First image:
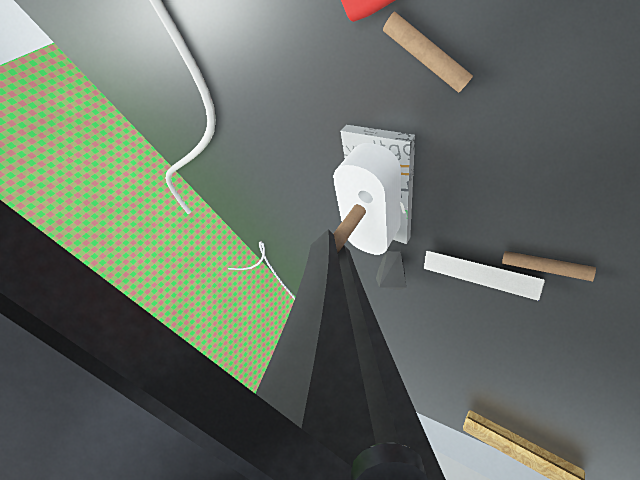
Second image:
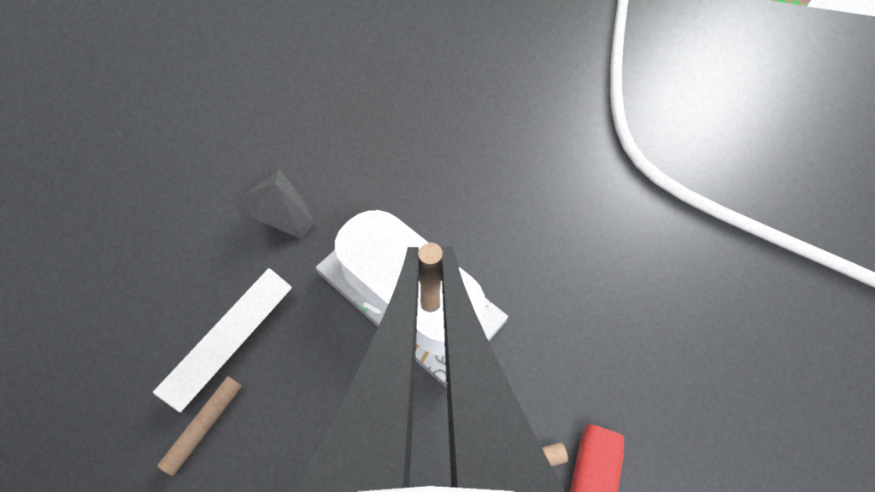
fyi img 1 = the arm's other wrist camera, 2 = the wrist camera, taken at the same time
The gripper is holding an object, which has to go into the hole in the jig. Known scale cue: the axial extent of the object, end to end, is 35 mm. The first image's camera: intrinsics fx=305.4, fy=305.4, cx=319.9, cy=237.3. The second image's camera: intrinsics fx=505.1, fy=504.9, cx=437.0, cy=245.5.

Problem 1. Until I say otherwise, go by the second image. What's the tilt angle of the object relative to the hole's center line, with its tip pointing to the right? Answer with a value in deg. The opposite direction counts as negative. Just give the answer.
0
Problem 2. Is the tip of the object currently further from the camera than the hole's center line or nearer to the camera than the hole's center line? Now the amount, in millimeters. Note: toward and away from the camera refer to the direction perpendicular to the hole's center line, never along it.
nearer, 4.2 mm
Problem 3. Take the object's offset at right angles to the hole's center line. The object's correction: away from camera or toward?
Away from the camera.
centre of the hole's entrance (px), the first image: (365, 197)
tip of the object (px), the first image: (359, 209)
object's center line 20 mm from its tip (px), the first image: (337, 240)
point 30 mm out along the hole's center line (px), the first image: (333, 240)
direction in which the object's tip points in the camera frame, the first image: [0.53, -0.70, 0.47]
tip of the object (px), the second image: (430, 301)
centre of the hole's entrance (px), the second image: (430, 302)
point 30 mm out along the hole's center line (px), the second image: (430, 264)
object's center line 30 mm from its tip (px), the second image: (430, 260)
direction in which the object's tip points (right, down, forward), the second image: [-0.01, 0.47, 0.88]
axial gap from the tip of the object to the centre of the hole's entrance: 11.1 mm
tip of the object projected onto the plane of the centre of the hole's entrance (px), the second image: (430, 313)
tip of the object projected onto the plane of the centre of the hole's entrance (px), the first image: (370, 194)
